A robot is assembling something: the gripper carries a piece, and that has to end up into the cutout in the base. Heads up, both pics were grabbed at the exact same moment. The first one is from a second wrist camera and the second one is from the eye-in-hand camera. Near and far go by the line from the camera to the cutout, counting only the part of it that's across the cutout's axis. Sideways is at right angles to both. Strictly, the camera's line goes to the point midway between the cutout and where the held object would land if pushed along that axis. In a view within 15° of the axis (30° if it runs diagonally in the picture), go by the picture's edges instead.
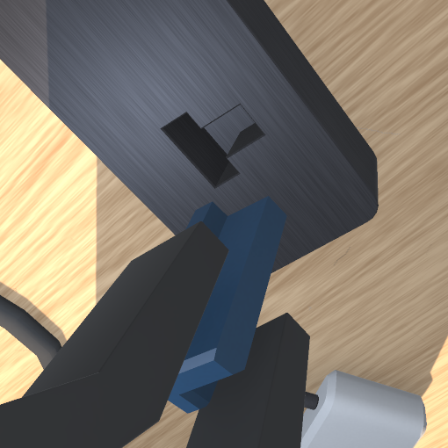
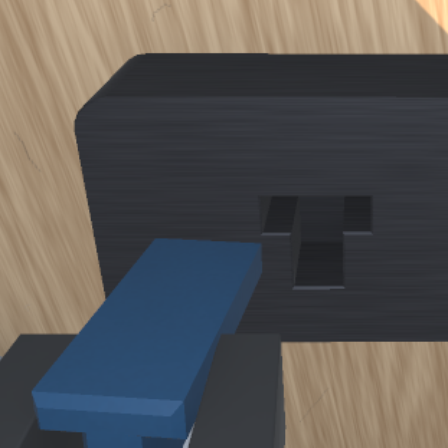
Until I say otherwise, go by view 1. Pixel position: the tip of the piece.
[249, 216]

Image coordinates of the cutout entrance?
[220, 139]

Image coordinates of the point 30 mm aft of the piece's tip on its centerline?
[198, 355]

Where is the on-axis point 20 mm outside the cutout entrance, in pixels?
[187, 190]

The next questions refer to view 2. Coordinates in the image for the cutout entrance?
[317, 243]

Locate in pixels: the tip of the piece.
[213, 284]

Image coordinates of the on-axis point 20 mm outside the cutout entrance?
[307, 329]

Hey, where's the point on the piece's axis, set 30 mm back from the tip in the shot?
[126, 437]

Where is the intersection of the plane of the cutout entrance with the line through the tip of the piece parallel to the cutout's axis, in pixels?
[226, 242]

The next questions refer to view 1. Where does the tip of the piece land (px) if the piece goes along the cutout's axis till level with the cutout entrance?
[260, 188]

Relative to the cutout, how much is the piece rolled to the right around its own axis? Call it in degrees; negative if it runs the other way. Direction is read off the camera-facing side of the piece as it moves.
0

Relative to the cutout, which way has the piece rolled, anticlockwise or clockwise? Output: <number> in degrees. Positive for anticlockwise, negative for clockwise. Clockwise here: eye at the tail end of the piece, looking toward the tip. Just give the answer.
0

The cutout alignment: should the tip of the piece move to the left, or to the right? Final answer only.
left

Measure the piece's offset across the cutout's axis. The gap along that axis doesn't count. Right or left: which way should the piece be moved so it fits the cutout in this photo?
left

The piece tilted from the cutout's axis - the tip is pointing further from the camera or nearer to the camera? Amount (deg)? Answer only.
nearer, 8°

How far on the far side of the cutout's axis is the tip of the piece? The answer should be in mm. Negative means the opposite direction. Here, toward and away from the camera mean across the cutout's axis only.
7

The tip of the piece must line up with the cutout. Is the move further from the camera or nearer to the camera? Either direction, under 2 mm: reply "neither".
nearer

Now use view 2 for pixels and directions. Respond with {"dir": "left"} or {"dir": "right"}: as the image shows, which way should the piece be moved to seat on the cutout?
{"dir": "right"}
